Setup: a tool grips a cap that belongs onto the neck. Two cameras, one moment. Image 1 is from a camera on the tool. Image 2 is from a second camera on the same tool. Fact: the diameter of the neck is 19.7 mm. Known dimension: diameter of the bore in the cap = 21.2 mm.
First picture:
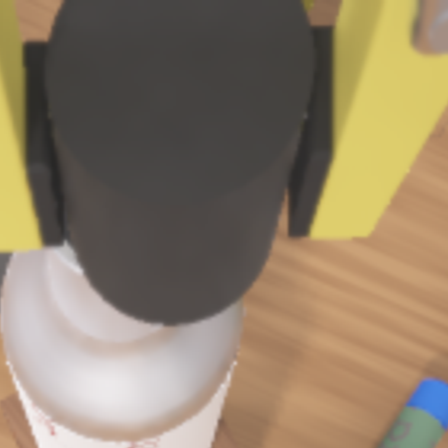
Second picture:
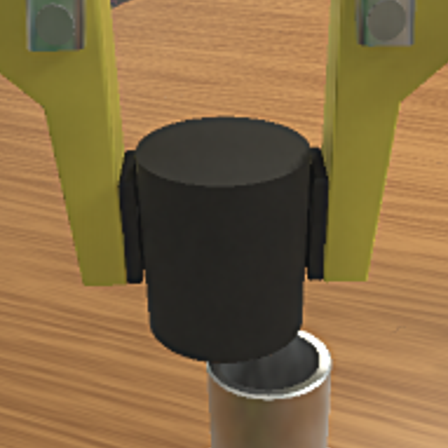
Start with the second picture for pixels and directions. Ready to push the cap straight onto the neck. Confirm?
No. Shift the cap 7 mm to the right and 5 mm toward the viewer. Then push it straight on.
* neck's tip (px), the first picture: (117, 198)
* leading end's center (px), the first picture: (172, 222)
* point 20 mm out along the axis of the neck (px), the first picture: (113, 97)
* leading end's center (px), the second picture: (225, 319)
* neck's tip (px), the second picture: (268, 358)
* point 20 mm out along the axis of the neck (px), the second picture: (268, 244)
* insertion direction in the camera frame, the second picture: [0.03, 0.78, 0.62]
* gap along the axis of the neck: 4 mm
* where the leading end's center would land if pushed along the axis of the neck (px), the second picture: (226, 341)
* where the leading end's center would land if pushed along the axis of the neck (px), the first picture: (171, 239)
